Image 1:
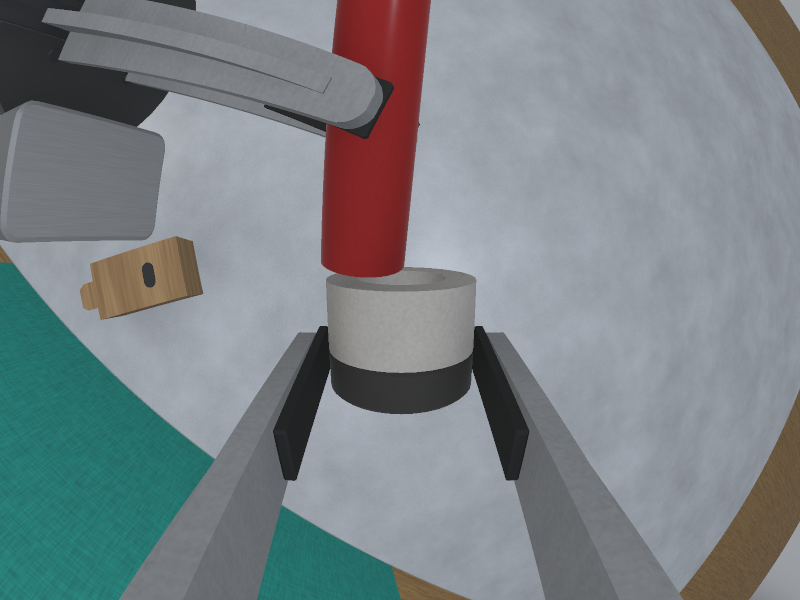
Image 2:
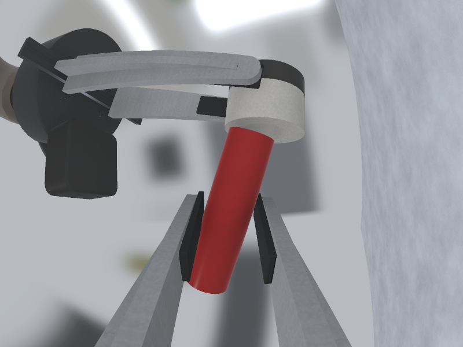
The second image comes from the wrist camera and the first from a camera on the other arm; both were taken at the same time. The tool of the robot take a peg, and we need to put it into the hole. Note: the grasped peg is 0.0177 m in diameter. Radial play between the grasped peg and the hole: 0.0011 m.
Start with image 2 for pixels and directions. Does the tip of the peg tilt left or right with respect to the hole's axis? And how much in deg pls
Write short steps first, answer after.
Tip at (251, 134)
50 mm back along its center line: (214, 257)
If it were straight, that would be at (238, 268)
The difference has a component of 27.1 px left
At about 2.62 px/mm, that's 27.1 / 2.62 = 10.3 mm
Its back end leans asin(10.3 / 50) = 12° that way, so its tip points right
Final answer: Right, 12°

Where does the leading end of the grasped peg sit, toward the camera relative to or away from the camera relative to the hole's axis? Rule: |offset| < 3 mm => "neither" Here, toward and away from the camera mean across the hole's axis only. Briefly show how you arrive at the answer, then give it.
Image 2: tip at (251, 134), hole at (264, 132)
Image 1: tip at (362, 261), hole at (401, 277)
Let g be the gap along the axis, d the offset away from image 2's camera, and s the offset to the right in image 2
s ≈ -4.9 mm
In image 2 it looks 1.3 mm out along the axis: 0.95 g + 0.32 d + 0.01 s = 1.3
In image 1 it looks -8.2 mm across the axis (right is positive): 0.99 d + 0.14 s = -8.2
Solving: g = 4.0 mm, d = -7.6 mm
Final answer: Toward

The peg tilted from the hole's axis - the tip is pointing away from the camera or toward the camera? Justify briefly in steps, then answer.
If it were straight, the peg would be seen about 72° from end-on
It's seen about 80° from end-on
Its back end leans 80 - 72 = 8° away from the camera, so its tip points toward the camera
Final answer: Toward
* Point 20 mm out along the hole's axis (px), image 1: (401, 186)
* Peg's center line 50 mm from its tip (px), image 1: (382, 19)
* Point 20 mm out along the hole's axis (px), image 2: (260, 180)
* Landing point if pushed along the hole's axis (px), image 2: (252, 125)
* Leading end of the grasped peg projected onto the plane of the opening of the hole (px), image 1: (362, 279)

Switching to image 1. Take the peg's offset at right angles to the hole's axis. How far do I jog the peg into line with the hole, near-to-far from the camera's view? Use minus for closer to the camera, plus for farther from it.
+3.4 mm
